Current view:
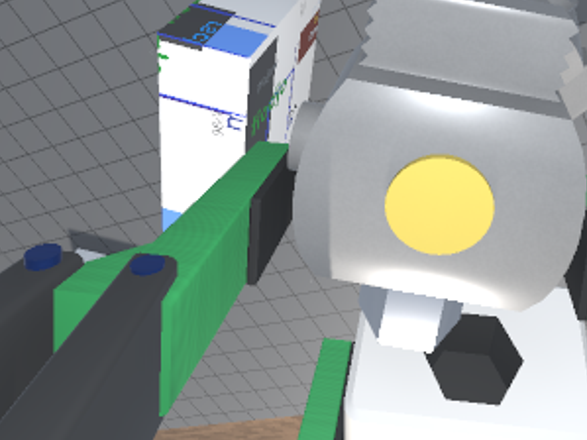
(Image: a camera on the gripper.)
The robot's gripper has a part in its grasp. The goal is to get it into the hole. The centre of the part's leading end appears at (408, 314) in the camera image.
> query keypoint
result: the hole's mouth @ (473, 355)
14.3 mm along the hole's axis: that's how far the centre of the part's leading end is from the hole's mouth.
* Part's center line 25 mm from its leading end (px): (426, 229)
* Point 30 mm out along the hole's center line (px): (487, 284)
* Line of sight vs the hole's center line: 30.0°
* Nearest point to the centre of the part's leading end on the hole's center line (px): (479, 323)
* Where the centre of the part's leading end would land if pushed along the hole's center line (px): (405, 346)
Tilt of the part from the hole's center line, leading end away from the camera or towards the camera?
Towards
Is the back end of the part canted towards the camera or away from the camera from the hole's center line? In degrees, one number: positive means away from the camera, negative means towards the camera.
16.5
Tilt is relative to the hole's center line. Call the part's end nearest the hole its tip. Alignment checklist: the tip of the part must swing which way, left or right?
right
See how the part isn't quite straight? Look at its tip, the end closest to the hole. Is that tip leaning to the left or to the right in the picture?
Left
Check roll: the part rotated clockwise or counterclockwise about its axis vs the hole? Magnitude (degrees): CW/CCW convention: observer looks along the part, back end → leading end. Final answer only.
0.0°
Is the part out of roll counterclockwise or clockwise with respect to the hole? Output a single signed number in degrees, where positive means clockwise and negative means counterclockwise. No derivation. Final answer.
0.0
